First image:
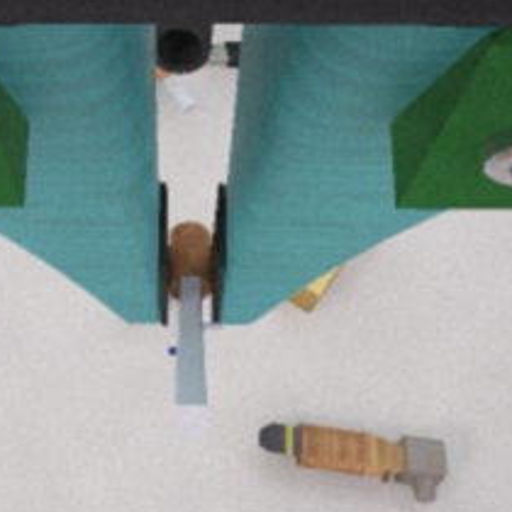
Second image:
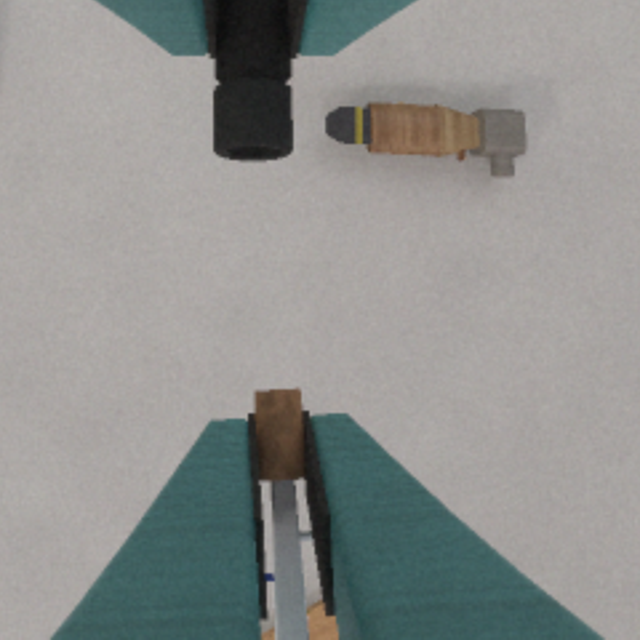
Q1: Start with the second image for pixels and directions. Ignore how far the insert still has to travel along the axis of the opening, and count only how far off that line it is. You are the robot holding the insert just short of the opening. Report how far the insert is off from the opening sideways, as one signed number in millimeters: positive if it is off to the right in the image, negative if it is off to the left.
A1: +2.9 mm

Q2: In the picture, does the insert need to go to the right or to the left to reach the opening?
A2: It needs to go to the left.

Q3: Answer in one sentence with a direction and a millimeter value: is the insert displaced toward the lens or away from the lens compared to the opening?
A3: It is displaced 12.6 mm away from the lens.

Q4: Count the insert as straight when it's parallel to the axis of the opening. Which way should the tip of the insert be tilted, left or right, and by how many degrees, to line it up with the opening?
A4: Right, 3 degrees

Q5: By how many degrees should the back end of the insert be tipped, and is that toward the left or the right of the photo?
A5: 3°, toward the left.

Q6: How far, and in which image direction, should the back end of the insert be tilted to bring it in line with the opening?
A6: 3° to the left
